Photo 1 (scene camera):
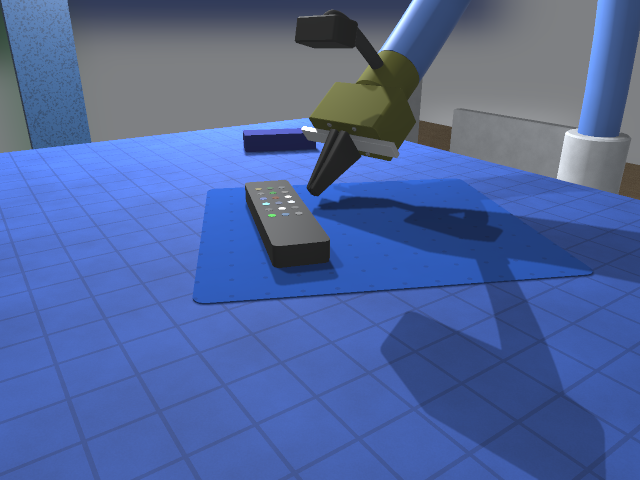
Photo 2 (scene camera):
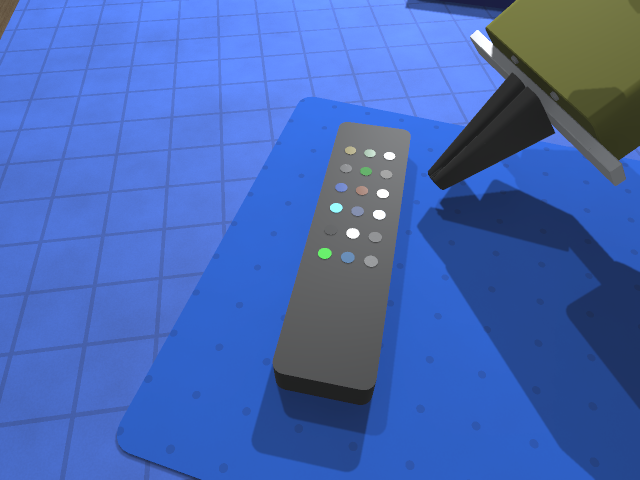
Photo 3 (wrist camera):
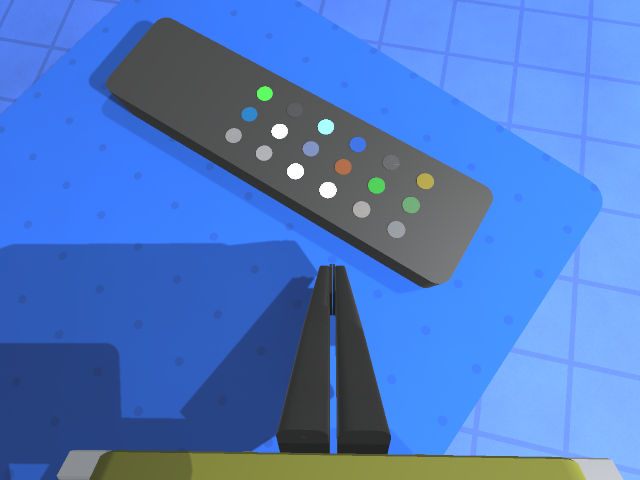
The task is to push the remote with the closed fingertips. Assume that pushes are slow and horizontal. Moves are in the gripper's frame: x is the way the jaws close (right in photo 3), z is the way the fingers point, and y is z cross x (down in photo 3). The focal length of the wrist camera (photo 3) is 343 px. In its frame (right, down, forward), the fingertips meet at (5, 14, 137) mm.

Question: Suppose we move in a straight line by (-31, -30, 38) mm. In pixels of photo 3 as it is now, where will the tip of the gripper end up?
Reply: (259, 164)

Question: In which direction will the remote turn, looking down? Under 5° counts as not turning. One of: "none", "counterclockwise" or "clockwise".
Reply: none
